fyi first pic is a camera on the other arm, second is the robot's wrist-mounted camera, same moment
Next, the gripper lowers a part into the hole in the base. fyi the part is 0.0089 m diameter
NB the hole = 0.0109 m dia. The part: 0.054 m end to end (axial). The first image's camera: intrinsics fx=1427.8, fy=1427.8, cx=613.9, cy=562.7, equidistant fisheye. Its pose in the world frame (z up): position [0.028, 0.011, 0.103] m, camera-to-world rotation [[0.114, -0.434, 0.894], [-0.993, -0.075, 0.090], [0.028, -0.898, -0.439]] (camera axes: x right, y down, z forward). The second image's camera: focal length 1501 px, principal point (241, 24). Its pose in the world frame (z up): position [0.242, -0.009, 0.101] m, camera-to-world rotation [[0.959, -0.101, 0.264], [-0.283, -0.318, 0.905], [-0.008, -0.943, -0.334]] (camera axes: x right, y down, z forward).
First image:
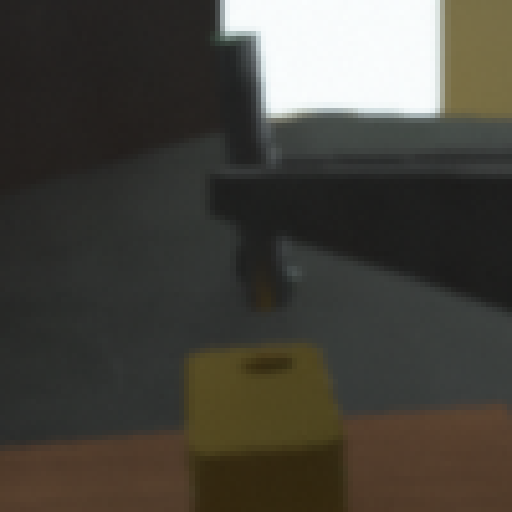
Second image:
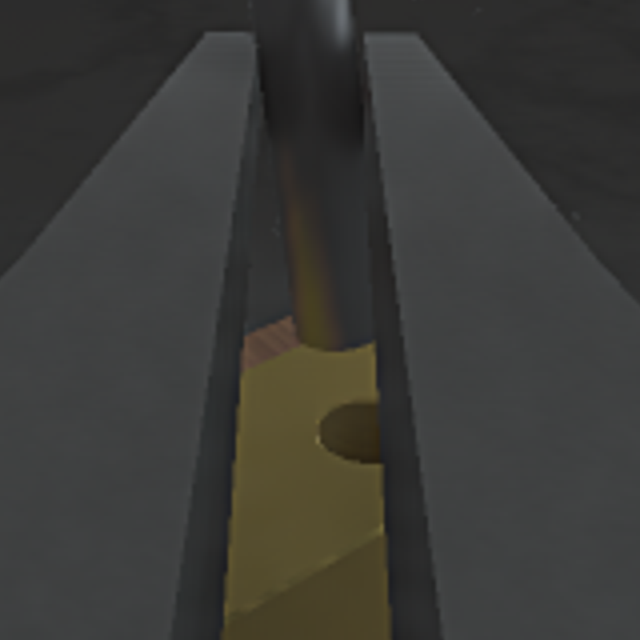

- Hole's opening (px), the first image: (266, 364)
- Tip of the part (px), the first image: (268, 303)
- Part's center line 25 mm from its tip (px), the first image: (253, 183)
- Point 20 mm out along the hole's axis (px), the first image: (261, 269)
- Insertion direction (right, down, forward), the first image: [-0.03, 0.90, 0.44]
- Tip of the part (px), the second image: (340, 326)
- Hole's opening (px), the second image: (372, 428)
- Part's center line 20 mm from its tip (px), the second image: (316, 132)
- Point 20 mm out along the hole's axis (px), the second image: (376, 250)
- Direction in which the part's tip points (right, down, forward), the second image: [0.13, 0.94, 0.33]
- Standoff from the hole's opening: 14.3 mm
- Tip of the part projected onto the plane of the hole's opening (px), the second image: (338, 454)
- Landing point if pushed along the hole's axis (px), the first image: (272, 372)

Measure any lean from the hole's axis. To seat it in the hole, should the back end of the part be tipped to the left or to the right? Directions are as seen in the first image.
right

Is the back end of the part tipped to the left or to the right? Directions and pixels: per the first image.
left

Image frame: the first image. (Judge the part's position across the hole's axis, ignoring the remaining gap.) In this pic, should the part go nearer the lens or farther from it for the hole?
Farther

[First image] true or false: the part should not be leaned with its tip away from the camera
true

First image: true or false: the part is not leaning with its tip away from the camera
false

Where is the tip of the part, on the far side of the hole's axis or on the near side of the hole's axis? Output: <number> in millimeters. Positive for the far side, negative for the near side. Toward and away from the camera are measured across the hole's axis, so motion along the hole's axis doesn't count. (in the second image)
-4.5

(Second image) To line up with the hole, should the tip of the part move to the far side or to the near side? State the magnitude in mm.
4.5 mm to the far side
